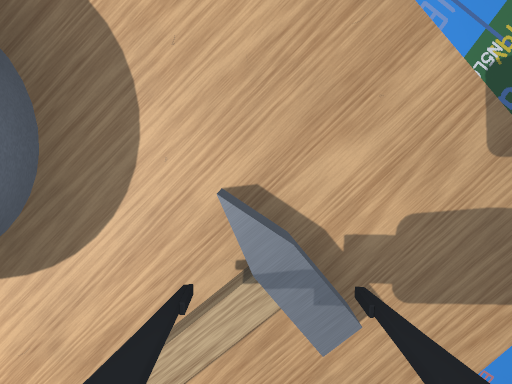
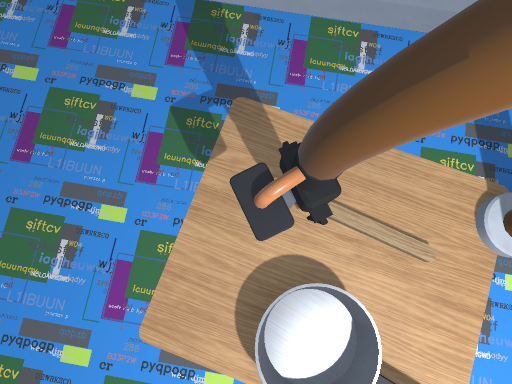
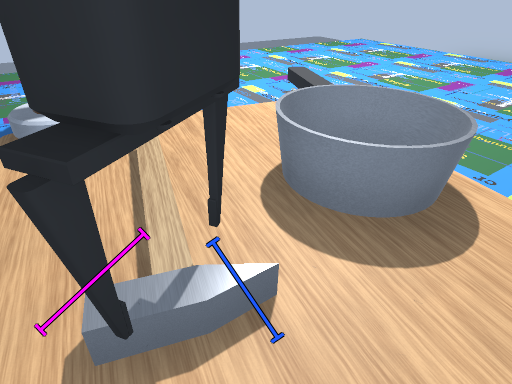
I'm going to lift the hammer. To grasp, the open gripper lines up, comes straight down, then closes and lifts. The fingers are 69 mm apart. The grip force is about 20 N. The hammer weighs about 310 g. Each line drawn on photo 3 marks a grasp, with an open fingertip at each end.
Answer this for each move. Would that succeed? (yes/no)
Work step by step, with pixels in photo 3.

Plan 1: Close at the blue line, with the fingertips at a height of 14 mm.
Open fingertips: (212, 242) and (277, 337)
Way in: clear.
The fingers overlap it by 9 mm from their tips.
Width at the pads: 12 mm
Once gripped, the pads press on it about 15° from head-on.
Weight: about 310 g
Center of mass: (169, 283), 36 mm horizontally from the middle of where it's gripped
The pads can hold that.
Answer: yes
